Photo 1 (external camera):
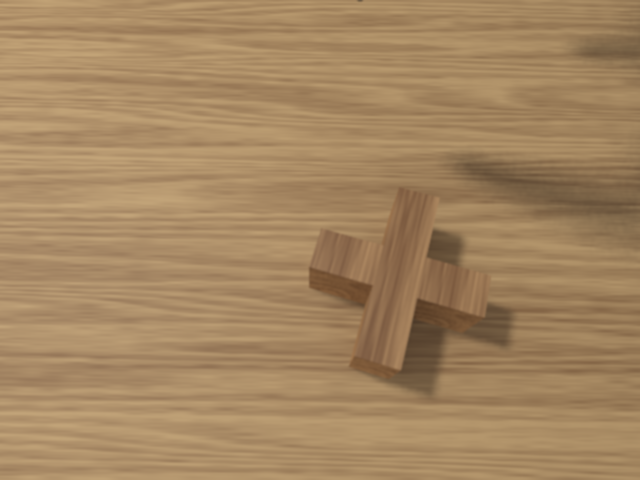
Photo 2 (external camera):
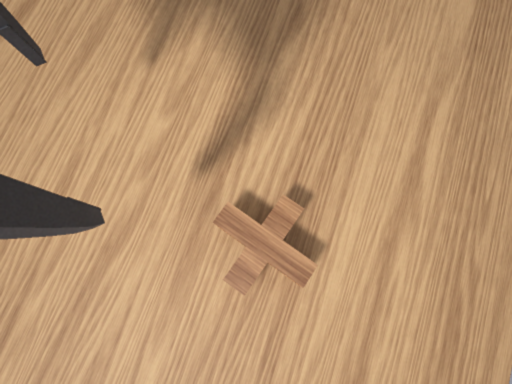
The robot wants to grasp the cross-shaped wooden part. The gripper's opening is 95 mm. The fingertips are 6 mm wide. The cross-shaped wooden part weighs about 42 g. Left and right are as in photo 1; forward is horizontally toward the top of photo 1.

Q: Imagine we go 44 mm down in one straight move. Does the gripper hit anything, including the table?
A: No.
